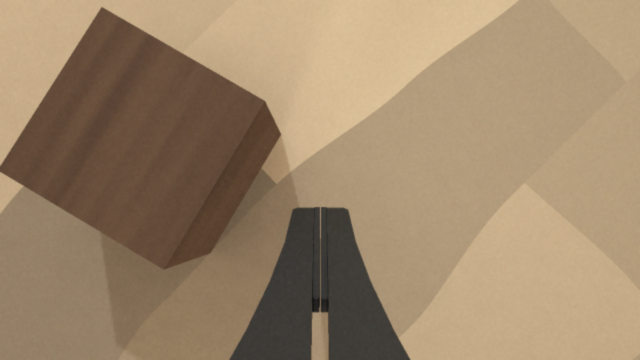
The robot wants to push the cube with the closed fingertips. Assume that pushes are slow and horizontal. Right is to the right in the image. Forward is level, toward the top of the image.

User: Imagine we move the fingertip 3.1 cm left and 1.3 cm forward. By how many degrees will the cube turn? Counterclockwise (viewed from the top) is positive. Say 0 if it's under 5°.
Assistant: 0

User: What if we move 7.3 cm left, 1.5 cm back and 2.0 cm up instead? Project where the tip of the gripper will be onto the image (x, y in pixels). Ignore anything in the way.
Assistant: [25, 274]
